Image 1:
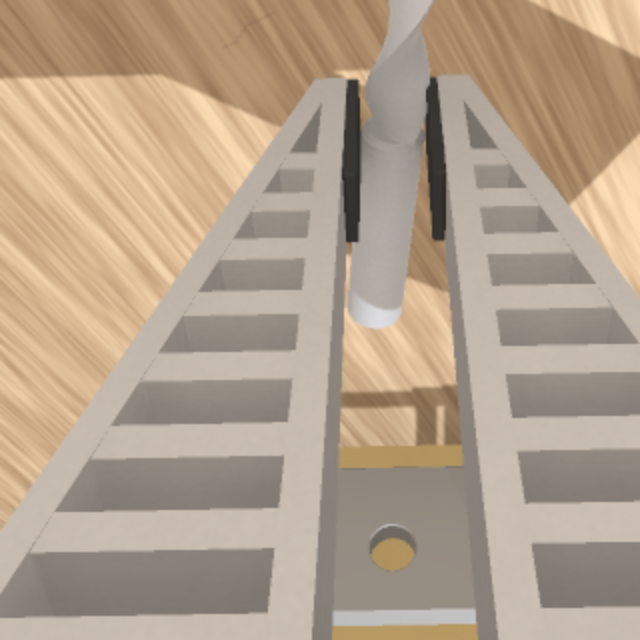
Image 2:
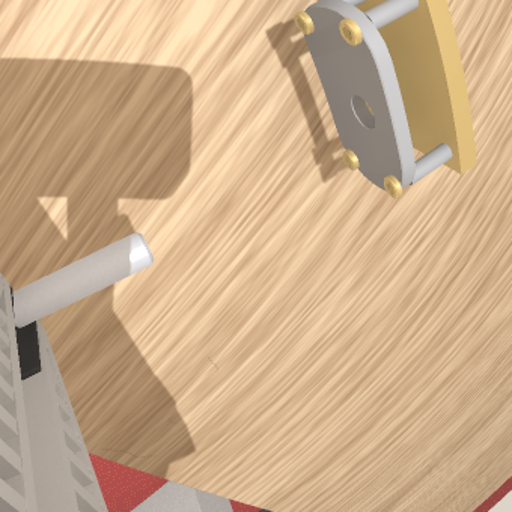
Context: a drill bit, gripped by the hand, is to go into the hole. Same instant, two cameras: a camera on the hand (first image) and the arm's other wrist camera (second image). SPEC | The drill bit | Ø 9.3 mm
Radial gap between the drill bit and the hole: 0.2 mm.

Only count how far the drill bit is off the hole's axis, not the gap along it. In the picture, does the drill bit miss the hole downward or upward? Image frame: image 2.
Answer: It misses downward in the picture.
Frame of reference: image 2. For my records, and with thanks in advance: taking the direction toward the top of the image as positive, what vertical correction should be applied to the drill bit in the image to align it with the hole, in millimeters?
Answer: +1.7 mm
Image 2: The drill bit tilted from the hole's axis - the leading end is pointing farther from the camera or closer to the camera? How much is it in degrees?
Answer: 5° farther
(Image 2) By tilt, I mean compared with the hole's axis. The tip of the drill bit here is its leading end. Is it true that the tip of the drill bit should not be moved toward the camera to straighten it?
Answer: No
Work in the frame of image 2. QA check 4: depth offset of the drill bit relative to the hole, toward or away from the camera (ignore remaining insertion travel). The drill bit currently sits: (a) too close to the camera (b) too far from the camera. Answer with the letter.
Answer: b
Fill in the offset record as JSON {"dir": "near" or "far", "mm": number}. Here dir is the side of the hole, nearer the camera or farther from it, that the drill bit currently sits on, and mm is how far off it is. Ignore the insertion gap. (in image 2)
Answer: {"dir": "far", "mm": 0.7}
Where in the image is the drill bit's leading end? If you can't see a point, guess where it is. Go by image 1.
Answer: [374, 310]
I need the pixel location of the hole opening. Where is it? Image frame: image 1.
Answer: [392, 547]
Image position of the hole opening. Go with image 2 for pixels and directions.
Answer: [362, 112]
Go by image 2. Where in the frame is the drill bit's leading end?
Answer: [147, 246]
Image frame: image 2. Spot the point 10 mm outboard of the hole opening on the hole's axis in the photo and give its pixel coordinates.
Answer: [336, 128]
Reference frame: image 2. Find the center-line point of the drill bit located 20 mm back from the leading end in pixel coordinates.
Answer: [77, 280]
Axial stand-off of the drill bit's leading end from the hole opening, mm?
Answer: 70.6 mm
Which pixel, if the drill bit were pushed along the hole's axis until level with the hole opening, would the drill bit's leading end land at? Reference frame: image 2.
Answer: [365, 118]
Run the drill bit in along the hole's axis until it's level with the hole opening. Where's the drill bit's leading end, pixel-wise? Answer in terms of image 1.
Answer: [384, 548]
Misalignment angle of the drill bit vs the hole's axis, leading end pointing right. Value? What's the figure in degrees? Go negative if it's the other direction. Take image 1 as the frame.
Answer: -6
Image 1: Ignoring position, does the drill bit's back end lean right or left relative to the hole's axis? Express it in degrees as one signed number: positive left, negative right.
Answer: -6
